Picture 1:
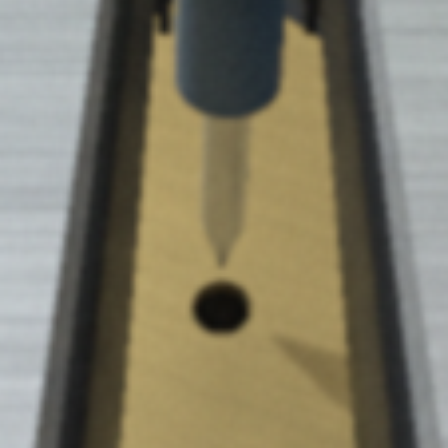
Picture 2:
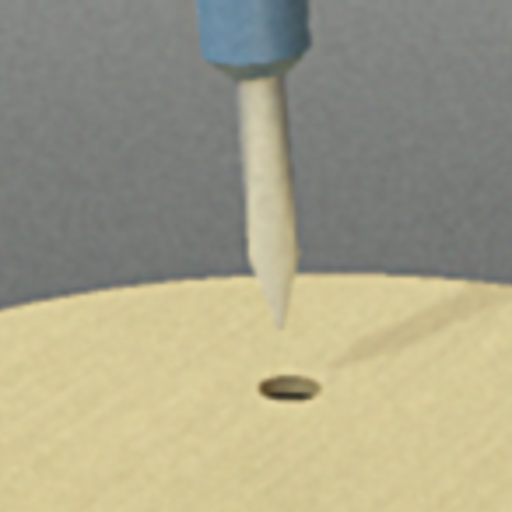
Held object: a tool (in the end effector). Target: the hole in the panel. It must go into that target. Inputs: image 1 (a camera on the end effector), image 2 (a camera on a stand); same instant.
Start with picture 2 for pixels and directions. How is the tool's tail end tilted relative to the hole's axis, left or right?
left

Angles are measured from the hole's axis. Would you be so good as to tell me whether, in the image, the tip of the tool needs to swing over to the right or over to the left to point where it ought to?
It needs to swing 5° over to the left.

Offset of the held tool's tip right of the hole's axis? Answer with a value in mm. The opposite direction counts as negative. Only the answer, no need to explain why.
-0.9

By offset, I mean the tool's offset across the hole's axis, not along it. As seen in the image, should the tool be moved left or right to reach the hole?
Right
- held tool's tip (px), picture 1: (221, 265)
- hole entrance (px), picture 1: (221, 307)
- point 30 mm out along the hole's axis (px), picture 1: (223, 129)
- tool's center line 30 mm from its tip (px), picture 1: (229, 57)
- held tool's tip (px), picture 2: (280, 328)
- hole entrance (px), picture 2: (289, 388)
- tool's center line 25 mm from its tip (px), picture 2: (258, 72)
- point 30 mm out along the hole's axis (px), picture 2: (291, 88)
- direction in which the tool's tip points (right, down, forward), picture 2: [0.09, 0.83, 0.55]
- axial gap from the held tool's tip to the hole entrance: 6.4 mm
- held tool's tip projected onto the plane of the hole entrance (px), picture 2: (280, 388)
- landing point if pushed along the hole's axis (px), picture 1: (221, 299)
